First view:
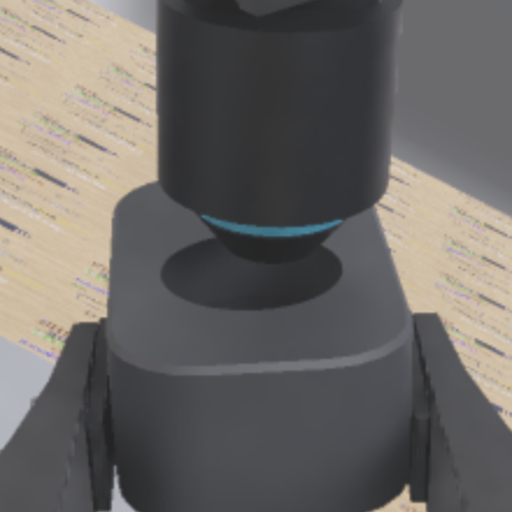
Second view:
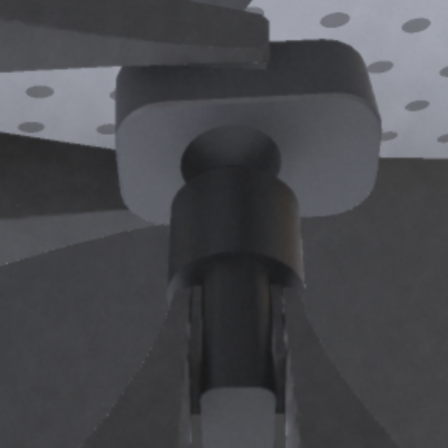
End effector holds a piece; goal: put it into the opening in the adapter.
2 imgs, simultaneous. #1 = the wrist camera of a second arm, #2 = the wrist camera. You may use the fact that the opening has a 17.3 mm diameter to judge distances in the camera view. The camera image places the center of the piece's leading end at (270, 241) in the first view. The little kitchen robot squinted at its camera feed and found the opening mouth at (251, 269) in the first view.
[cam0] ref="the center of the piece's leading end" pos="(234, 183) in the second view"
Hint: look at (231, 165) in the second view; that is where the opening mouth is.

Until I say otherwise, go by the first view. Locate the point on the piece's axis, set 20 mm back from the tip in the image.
(278, 41)
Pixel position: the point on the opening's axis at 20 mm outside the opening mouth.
(244, 67)
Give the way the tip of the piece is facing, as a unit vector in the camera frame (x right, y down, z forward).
[-0.03, 0.87, 0.49]
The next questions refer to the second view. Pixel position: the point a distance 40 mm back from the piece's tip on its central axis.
(237, 379)
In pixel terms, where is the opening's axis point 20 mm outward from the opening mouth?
(240, 248)
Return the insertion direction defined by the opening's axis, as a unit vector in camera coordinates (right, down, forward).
[-0.09, -0.73, 0.68]
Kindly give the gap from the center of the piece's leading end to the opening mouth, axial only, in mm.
3 mm
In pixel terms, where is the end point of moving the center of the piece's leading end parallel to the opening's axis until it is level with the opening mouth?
(233, 173)
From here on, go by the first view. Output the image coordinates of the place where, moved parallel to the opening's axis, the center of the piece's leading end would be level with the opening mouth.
(271, 266)
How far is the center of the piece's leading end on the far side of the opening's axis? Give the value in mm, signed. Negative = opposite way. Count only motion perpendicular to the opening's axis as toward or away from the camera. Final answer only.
1
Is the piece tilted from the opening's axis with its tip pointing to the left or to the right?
left
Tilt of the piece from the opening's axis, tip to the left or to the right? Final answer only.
left
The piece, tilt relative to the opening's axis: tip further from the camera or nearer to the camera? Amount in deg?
further, 4°
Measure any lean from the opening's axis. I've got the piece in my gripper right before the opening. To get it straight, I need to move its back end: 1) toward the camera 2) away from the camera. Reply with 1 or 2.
2
